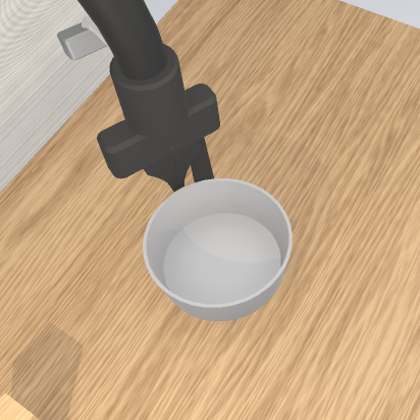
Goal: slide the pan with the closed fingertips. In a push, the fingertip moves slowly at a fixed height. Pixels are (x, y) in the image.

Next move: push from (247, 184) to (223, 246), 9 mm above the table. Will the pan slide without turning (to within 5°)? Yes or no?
Yes
